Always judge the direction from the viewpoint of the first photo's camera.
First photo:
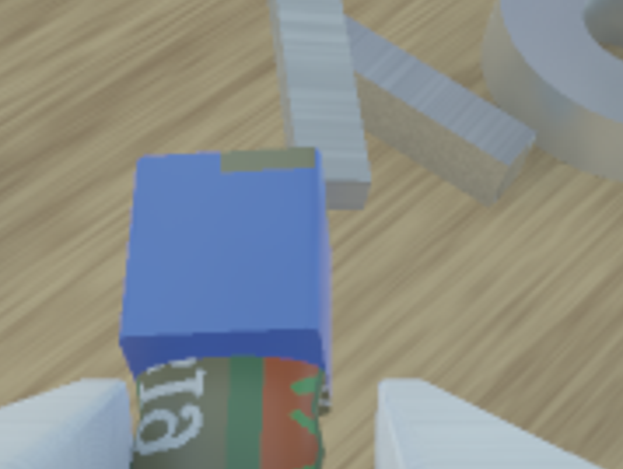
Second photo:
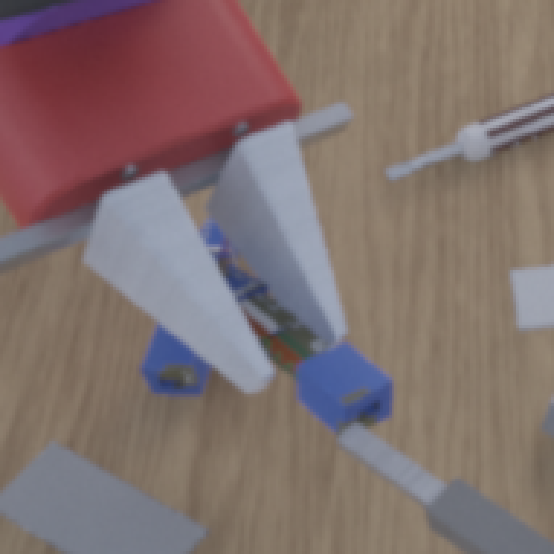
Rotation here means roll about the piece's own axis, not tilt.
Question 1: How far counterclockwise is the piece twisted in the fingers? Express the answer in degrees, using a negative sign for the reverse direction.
5
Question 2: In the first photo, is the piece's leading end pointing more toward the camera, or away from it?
away
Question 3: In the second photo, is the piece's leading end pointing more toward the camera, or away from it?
toward
